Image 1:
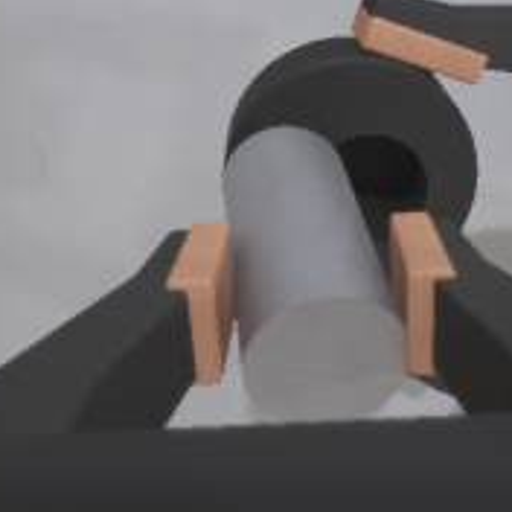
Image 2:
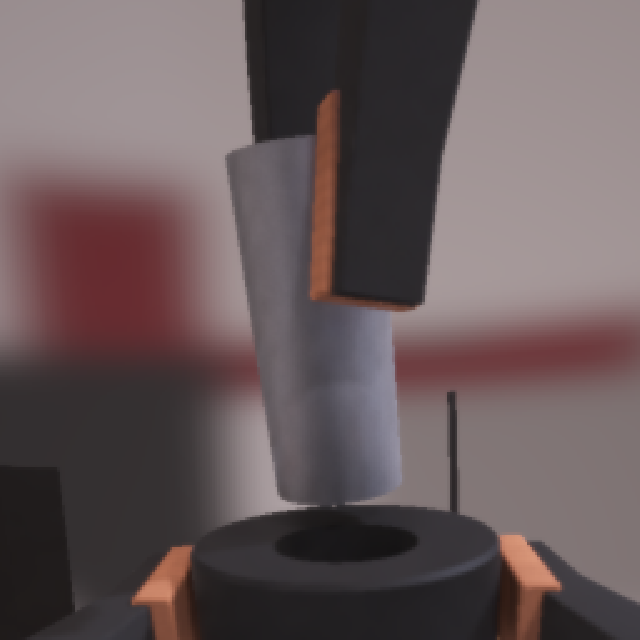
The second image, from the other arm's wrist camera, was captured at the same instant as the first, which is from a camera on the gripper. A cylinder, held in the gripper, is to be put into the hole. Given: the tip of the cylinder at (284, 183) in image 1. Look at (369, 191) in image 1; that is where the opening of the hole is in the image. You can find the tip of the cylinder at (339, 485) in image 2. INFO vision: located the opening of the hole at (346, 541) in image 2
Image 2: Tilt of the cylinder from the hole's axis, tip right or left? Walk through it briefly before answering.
Tip at (339, 485)
50 mm back along its center line: (308, 208)
If it were straight, that would be at (327, 211)
The difference has a component of 17.9 px left
At about 5.59 px/mm, that's 17.9 / 5.59 = 3.2 mm
Its tail end leans asin(3.2 / 50) = 4° that way, so its tip points right
So: Right

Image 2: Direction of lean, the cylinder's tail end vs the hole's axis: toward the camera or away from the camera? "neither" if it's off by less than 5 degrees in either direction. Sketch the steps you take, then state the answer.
If it were straight, the cylinder would be seen about 80° from end-on
It's seen about 73° from end-on
Its tail end leans 80 - 73 = 7° toward the camera, so its tip points away from the camera
So: Toward

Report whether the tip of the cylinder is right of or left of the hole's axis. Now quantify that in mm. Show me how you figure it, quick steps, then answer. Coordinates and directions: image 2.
Tip at (339, 485), hole at (346, 541)
Gap along the axis ≈ 6.9 mm
Pushed straight in, it lands at (341, 517)
Its miss has a component of 4.1 px left
Scale that way ≈ 5.05 px/mm
Offset = 4.1 / 5.05 = 0.8 mm
So: Left, 0.8 mm

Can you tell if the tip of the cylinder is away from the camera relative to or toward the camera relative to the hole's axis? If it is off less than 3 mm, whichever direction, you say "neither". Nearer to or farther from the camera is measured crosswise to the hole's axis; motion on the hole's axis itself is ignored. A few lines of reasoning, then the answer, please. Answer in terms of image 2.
Image 2: tip at (339, 485), hole at (346, 541)
Image 1: tip at (284, 183), hole at (369, 191)
Let g be the gap along the axis, d the offset away from image 2's camera, and s the offset to the right in image 2
s ≈ -0.8 mm
In image 2 it looks 11.8 mm out along the axis: 0.97 g + 0.26 d = 11.8
In image 1 it looks -16.8 mm across the axis (right is positive): -0.82 d + 0.58 s = -16.8
Solving: g = 6.8 mm, d = 19.9 mm
So: Away

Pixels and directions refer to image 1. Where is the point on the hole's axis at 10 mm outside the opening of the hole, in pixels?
(374, 210)

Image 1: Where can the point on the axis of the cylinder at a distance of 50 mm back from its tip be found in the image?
(319, 330)

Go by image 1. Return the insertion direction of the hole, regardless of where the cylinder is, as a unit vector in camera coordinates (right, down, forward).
[-0.08, -0.49, 0.87]

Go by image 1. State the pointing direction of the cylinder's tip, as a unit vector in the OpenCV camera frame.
[-0.16, -0.56, 0.81]

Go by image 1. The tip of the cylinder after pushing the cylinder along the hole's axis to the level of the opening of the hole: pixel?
(283, 171)
